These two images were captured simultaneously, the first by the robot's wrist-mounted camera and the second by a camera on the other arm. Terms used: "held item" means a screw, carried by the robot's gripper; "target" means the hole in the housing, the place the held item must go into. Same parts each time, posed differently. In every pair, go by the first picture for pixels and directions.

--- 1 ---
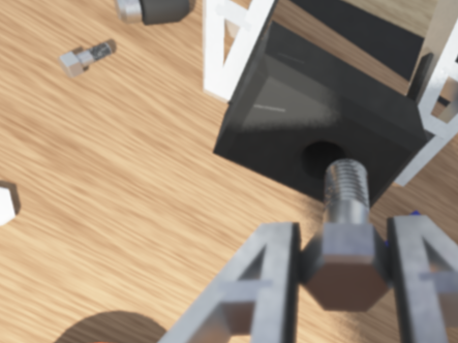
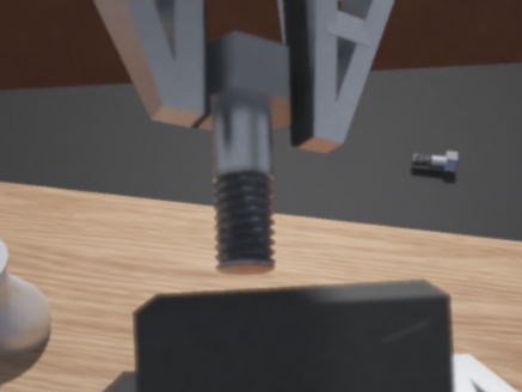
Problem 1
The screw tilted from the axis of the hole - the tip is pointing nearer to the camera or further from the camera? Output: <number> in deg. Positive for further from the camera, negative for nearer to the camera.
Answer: 1
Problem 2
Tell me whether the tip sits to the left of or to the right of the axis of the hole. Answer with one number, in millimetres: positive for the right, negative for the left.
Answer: 4.3
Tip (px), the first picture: (346, 175)

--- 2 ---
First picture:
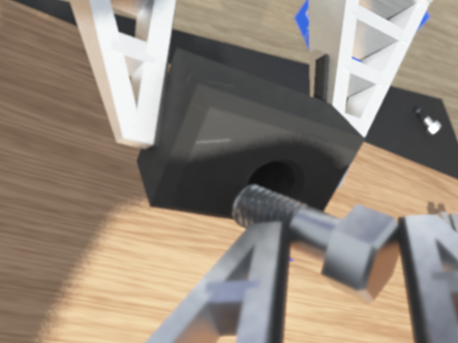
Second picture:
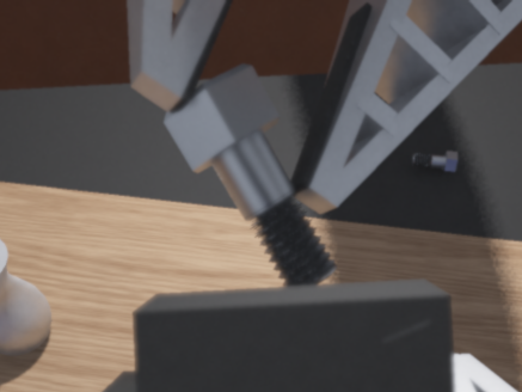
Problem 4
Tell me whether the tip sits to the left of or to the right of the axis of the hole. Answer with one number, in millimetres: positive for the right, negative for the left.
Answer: -5.9
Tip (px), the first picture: (246, 205)

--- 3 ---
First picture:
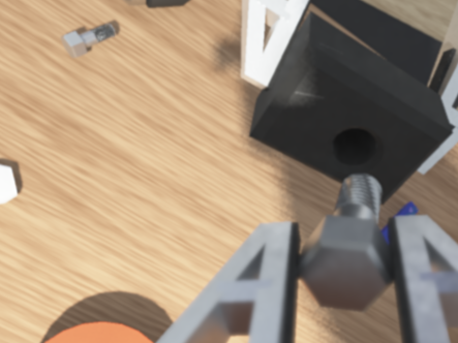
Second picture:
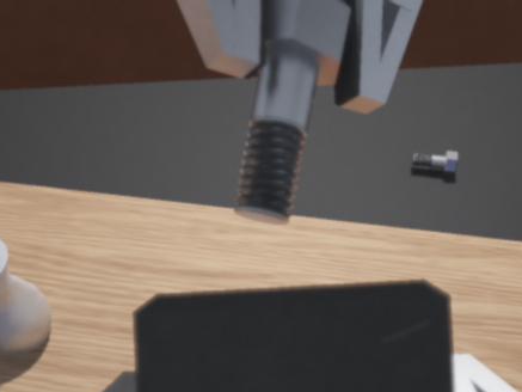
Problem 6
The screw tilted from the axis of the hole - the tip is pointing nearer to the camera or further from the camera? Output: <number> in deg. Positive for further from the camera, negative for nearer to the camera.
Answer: 13
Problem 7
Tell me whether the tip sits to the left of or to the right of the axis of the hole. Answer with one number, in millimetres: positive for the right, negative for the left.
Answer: 0.7
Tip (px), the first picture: (361, 191)
